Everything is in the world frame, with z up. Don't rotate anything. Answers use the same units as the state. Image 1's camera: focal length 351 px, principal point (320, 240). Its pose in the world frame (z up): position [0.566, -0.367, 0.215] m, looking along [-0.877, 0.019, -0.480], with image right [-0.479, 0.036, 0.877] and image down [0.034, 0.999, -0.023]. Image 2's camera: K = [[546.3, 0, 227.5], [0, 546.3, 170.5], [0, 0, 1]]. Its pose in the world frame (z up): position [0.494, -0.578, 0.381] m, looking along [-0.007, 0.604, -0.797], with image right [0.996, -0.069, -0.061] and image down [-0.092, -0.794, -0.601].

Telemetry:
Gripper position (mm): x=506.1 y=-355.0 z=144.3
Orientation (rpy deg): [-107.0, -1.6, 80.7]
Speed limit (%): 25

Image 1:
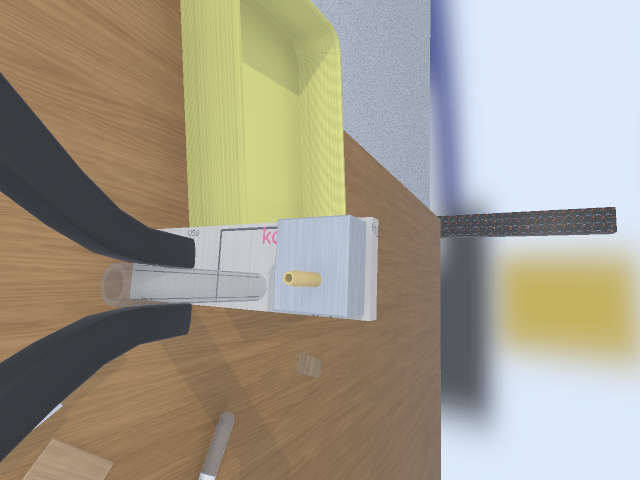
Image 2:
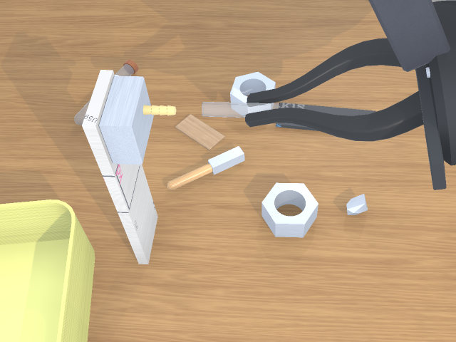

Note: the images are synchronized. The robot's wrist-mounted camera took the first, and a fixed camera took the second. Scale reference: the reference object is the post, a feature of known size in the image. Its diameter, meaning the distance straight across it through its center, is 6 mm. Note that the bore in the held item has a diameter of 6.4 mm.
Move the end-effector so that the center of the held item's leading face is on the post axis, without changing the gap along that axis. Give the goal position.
x=505.6 y=-358.3 z=145.9
